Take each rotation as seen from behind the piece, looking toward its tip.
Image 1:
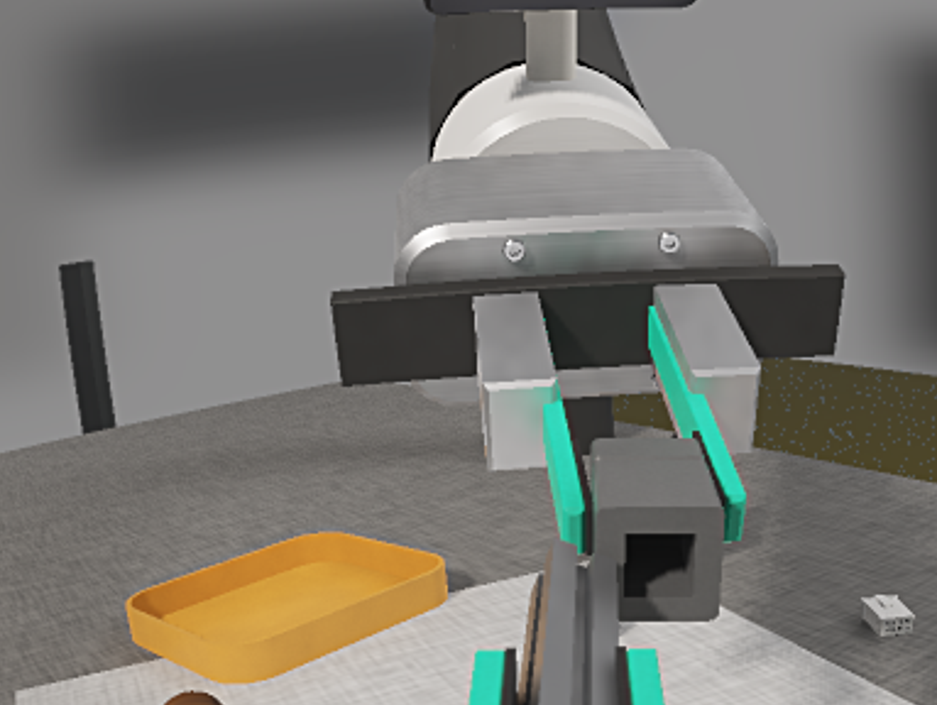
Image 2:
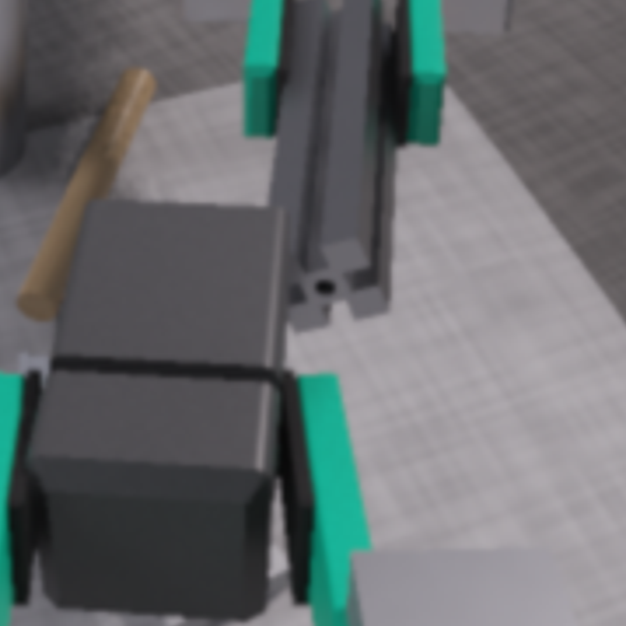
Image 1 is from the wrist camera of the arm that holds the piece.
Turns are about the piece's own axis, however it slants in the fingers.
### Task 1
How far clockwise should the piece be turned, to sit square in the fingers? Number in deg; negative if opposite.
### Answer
-22
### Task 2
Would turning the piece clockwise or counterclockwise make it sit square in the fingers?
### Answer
counterclockwise
